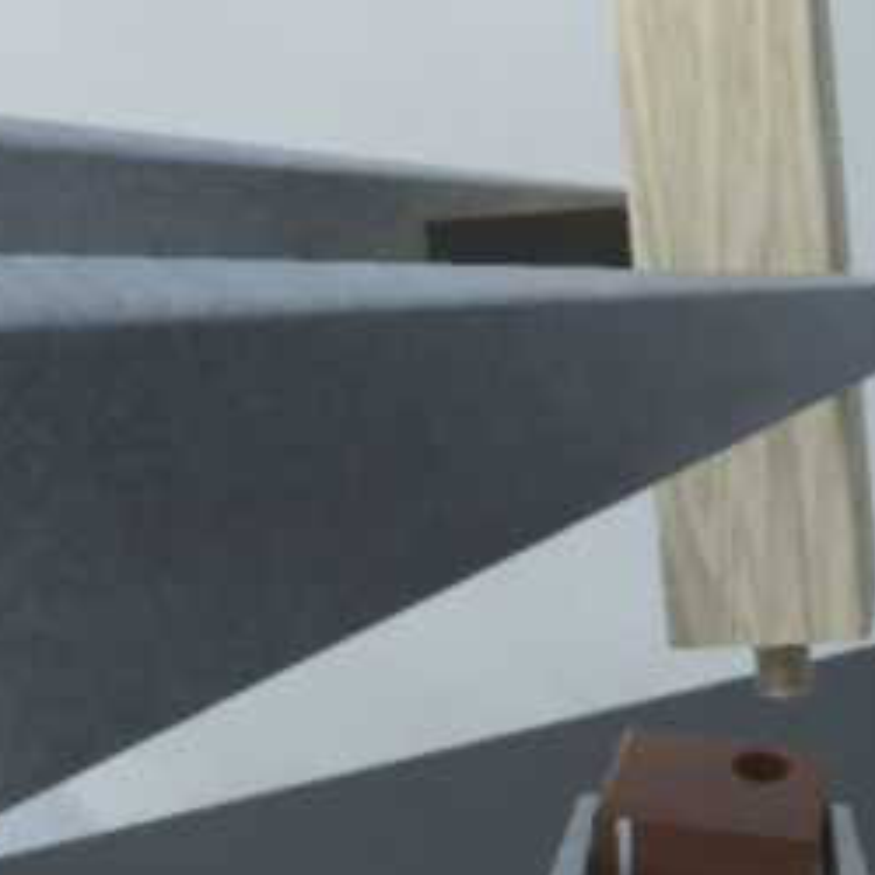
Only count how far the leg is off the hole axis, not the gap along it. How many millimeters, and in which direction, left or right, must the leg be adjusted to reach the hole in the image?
2 mm, left

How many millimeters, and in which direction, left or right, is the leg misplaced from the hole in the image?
2 mm, right

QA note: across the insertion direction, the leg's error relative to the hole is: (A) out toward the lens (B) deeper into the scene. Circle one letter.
A

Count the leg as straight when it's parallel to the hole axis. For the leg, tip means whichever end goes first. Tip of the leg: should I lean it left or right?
Left.

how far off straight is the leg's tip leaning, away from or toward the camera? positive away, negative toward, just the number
-7°

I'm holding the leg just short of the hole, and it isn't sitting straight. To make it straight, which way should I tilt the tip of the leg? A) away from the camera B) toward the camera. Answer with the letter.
A

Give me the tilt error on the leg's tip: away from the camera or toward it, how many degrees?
Toward the camera, 7°
